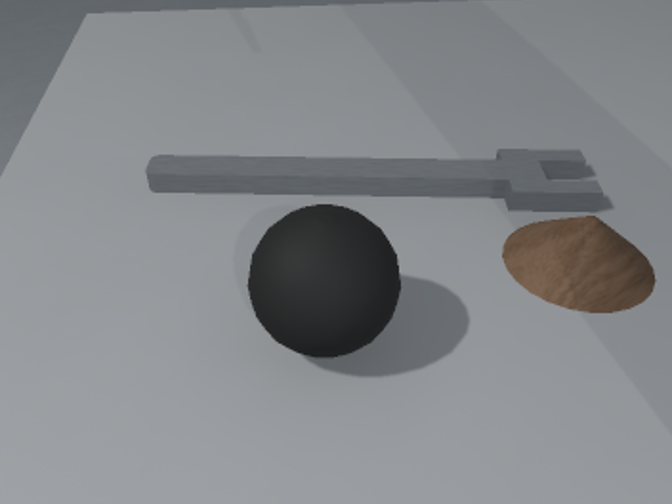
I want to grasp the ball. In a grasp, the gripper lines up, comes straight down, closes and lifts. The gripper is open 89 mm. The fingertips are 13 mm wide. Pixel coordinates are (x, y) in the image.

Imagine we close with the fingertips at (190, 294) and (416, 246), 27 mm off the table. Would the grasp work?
Yes.
